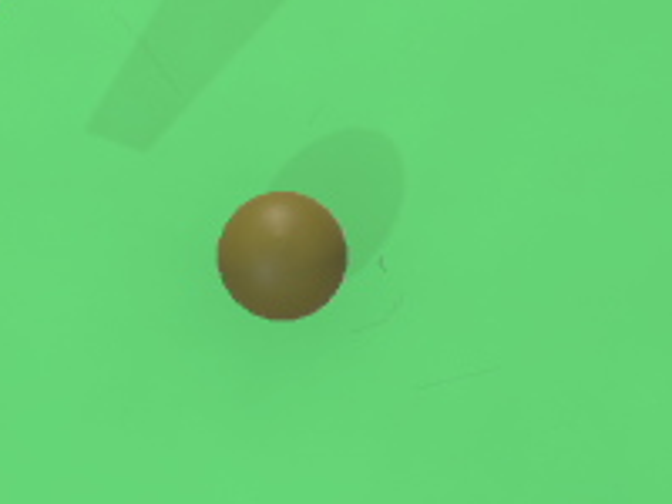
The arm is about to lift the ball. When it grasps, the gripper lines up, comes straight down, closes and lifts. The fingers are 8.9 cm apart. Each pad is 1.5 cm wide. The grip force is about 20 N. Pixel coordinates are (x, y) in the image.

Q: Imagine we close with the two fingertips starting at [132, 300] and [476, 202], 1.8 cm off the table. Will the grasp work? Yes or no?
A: Yes
